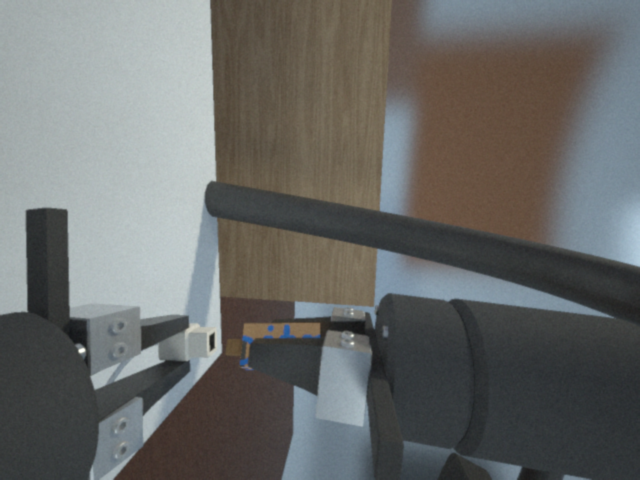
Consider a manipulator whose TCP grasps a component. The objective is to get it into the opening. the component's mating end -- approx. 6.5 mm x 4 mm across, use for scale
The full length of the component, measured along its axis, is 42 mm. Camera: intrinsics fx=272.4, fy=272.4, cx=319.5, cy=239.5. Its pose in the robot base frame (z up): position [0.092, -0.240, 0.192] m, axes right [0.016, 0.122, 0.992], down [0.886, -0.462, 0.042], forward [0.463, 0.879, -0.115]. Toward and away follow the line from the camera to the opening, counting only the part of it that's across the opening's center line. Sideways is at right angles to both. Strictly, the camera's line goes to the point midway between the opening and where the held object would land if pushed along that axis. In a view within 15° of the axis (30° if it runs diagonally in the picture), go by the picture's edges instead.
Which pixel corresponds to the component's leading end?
(227, 347)
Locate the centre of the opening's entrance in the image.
(212, 341)
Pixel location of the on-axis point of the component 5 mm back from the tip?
(238, 347)
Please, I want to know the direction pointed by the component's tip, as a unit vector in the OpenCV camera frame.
[-1.00, -0.01, -0.06]
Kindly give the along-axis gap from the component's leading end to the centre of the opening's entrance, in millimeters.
10 mm
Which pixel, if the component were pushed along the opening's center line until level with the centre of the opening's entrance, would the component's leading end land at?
(206, 347)
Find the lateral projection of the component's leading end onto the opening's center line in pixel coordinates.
(232, 342)
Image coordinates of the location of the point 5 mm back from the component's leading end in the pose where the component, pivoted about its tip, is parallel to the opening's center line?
(237, 347)
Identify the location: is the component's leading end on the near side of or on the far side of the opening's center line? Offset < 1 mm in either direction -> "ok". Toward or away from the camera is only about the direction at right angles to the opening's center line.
near side
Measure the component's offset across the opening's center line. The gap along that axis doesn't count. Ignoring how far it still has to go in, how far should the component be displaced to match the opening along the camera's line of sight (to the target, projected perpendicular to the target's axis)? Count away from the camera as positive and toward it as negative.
+5 mm
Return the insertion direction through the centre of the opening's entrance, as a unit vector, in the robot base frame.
[0.06, -0.03, -1.00]
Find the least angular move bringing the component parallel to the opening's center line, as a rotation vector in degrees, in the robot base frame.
[8, -7, 1]
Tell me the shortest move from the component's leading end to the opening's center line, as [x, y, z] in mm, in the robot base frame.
[2.1, 4.9, 0.0]
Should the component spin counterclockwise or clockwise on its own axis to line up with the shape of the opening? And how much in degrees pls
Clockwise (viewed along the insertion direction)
Can't tell exactly from this view: somewhere between 9° counterclockwise and 39° counterclockwise. A closer look or another angle would help.
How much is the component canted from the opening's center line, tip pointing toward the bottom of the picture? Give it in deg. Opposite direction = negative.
2
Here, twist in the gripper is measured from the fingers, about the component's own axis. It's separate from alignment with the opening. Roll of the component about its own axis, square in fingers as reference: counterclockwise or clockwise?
clockwise
